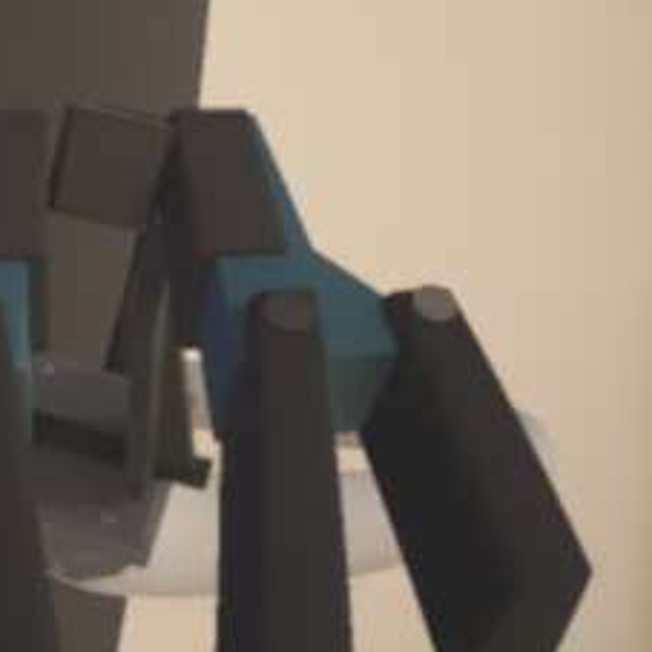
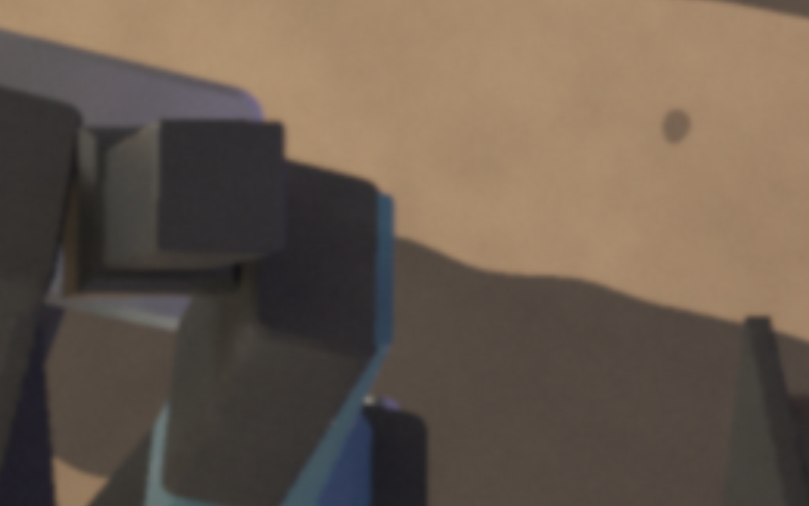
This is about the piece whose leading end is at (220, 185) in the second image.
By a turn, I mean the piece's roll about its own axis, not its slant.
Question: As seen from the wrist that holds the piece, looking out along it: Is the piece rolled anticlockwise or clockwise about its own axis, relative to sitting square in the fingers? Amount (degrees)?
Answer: Clockwise, 13 degrees

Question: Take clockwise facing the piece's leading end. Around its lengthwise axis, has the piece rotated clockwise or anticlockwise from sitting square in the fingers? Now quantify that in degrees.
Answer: Anticlockwise, 13 degrees

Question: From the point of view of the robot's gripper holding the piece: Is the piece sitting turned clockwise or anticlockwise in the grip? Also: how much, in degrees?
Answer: Clockwise, 13 degrees

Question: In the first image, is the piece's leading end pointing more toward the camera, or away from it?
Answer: Away
